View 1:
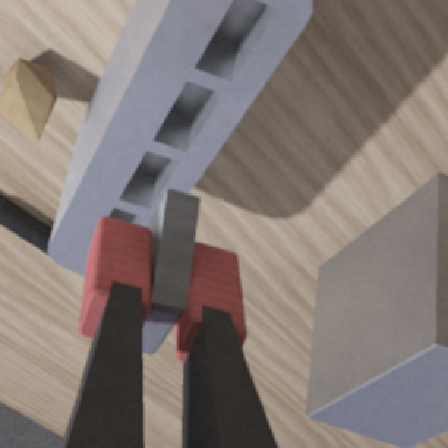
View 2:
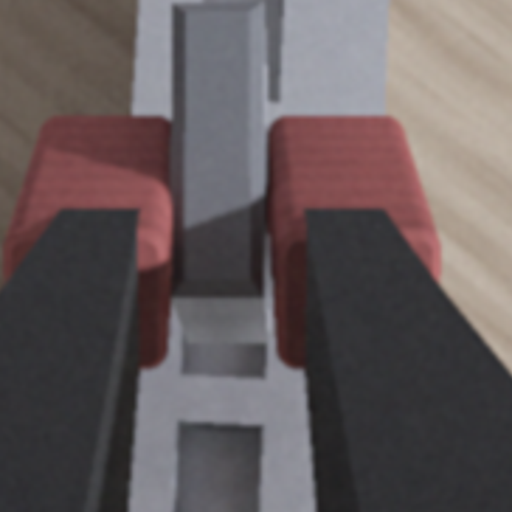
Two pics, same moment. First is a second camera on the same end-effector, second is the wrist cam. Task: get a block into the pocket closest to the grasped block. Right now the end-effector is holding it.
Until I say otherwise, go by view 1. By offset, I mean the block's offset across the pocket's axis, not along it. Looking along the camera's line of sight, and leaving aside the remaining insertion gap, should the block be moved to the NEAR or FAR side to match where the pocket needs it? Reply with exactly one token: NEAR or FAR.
FAR

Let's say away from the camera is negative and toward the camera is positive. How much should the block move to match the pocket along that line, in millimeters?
-0.8 mm

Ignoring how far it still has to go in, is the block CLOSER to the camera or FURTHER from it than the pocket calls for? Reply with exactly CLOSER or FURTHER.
CLOSER

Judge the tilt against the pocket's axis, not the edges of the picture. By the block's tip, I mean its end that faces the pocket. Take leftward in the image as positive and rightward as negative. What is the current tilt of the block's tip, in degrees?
2°

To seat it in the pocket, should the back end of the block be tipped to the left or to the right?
left

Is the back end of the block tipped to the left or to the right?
right

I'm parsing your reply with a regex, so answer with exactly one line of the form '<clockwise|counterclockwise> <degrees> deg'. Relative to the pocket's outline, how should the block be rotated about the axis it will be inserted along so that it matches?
clockwise 3 deg

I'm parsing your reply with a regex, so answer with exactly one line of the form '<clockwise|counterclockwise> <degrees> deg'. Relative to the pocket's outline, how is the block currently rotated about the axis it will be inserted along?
counterclockwise 3 deg

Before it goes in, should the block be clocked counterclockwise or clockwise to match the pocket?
clockwise
